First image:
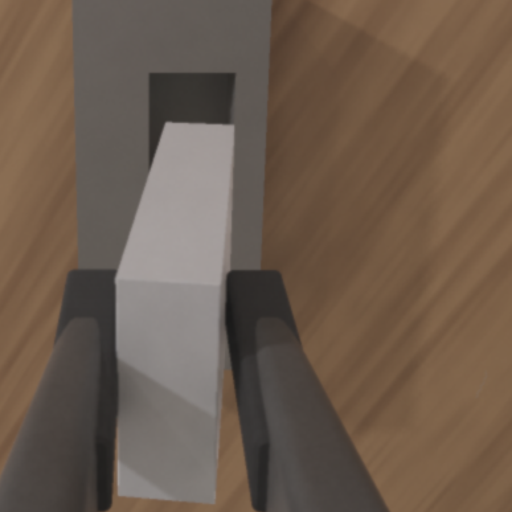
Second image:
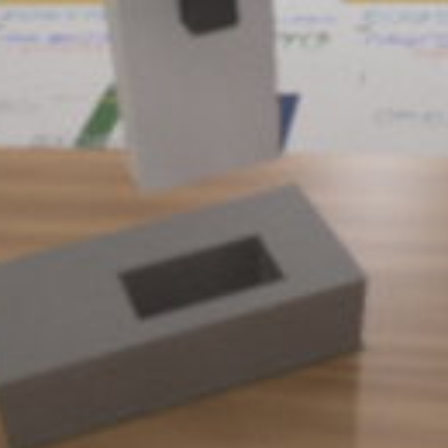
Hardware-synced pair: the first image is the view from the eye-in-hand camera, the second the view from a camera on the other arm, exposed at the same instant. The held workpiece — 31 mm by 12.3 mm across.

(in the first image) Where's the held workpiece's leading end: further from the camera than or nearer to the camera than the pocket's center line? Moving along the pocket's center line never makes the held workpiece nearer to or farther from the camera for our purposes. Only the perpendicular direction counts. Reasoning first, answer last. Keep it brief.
The first image: tip at x=198, y=203, pocket at x=190, y=154
The second image: tip at x=203, y=164, pocket at x=200, y=275
Let g be the gap along the axis, d the offset away from the first image's camera, and s the offset to the right in the first image
s ≈ 0.3 mm
In the first image it looks 9.0 mm out along the axis: 0.36 g + 0.93 d = 9.0
In the second image it looks 24.0 mm out along the axis: 0.75 g - 0.28 d - 0.59 s = 24.0
Solving: g = 31.3 mm, d = -2.4 mm
Final answer: Nearer

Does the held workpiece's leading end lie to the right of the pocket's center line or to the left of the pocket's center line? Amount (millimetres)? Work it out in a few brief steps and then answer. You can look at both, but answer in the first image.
Tip at x=198, y=203, pocket at x=190, y=154
Gap along the axis ≈ 31.2 mm
Pushed straight in, it lands at x=191, y=144
Its miss has a component of 1.5 px to the right
Scale that way ≈ 4.57 px/mm
Offset = 1.5 / 4.57 = 0.3 mm
Final answer: 0.3 mm right

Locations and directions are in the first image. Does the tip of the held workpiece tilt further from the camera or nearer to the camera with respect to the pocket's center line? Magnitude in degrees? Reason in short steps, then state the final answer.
Tip at x=198, y=203
50 mm back along its center line: x=173, y=358
If it were straight, that would be at x=218, y=360
The difference has a component of 5.7 px nearer to the camera
At about 6.72 px/mm, that's 5.7 / 6.72 = 0.8 mm
Its rear end leans asin(0.8 / 50) = 1° that way, so its tip points further from the camera
Final answer: 1° further

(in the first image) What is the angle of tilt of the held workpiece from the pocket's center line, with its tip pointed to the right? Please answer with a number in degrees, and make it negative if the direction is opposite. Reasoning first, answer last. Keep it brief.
Tip at x=198, y=203
50 mm back along its center line: x=173, y=358
If it were straight, that would be at x=218, y=360
The difference has a component of 44.4 px to the left
At about 7.7 px/mm, that's 44.4 / 7.7 = 5.8 mm
Its rear end leans asin(5.8 / 50) = 7° that way, so its tip points to the right
Final answer: 7

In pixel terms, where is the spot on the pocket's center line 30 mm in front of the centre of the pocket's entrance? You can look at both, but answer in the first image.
x=197, y=212

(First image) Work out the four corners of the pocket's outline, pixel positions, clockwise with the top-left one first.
x=148, y=72, x=235, y=73, x=231, y=232, x=148, y=232

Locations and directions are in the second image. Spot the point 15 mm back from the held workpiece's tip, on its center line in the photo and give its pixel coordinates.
x=197, y=100

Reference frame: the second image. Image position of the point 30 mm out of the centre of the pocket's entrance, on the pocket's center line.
x=193, y=172

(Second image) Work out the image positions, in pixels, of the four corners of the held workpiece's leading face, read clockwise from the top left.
x=128, y=170, x=258, y=136, x=280, y=159, x=144, y=195

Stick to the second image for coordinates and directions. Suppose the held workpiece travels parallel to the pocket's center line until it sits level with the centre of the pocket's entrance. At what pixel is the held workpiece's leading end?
x=209, y=273
